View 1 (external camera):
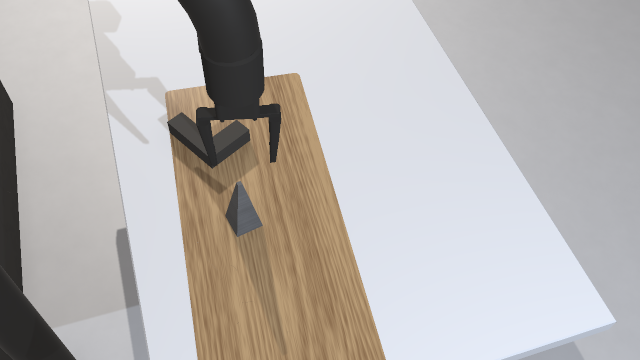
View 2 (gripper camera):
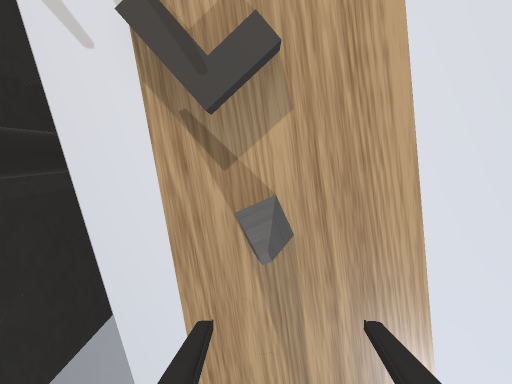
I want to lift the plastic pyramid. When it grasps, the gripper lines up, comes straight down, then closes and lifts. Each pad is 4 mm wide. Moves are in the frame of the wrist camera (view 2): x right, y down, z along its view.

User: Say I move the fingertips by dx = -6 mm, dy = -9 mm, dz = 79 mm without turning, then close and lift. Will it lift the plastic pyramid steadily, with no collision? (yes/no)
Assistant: no

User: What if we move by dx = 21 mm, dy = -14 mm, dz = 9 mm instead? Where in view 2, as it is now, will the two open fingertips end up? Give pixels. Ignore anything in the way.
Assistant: (263, 284) and (404, 284)

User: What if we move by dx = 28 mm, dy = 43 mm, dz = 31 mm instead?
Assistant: (276, 381) and (397, 382)

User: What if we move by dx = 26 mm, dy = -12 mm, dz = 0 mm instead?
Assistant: (274, 295) and (425, 295)

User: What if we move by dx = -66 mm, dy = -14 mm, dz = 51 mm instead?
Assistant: (112, 261) and (218, 261)

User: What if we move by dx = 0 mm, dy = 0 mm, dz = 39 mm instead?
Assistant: (223, 293) and (338, 293)

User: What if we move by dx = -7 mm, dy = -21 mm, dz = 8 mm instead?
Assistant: (200, 269) and (341, 269)

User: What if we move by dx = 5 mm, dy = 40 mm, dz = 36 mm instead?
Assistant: (232, 370) and (349, 371)

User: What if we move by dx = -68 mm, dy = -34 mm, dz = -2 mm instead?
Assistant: (46, 243) and (196, 243)
